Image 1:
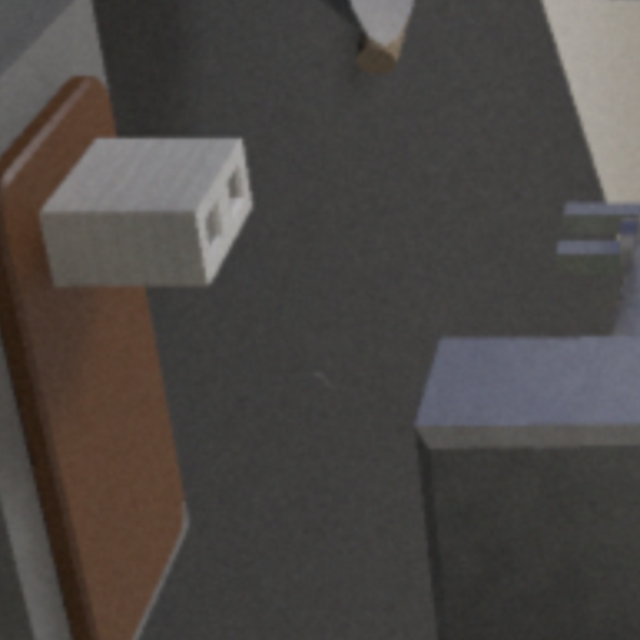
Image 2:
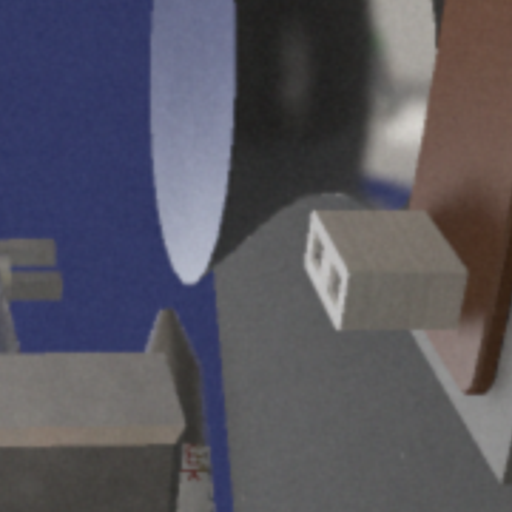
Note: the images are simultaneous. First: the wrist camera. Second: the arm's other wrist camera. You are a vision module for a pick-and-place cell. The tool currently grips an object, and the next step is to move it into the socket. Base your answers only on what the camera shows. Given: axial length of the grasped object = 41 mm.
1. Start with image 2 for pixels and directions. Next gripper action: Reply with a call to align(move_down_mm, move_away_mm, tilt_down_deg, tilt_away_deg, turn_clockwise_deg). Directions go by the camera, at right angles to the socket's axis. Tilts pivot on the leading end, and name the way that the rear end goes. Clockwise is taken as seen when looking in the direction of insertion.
align(0.1, 3.7, 0, 0, 0)
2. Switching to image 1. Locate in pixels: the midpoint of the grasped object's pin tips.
x=562, y=237
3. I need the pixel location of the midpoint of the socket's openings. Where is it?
x=225, y=209
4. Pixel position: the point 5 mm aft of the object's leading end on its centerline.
x=611, y=237
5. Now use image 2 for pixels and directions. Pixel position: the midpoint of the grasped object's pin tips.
x=57, y=268
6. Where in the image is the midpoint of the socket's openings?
x=325, y=268
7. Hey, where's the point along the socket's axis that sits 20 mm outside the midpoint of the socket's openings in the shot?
x=168, y=269
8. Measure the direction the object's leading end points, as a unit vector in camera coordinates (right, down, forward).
[1.00, 0.00, 0.07]
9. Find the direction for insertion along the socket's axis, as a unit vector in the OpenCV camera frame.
[1.00, 0.00, 0.07]
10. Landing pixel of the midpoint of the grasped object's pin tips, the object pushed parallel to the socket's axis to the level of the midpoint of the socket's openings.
x=334, y=267
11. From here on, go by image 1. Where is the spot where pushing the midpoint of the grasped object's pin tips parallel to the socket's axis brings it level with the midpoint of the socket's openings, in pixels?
x=219, y=240
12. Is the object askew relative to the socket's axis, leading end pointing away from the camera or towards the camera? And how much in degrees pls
0°
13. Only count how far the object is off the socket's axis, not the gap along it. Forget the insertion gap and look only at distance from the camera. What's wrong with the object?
Too close to the camera.
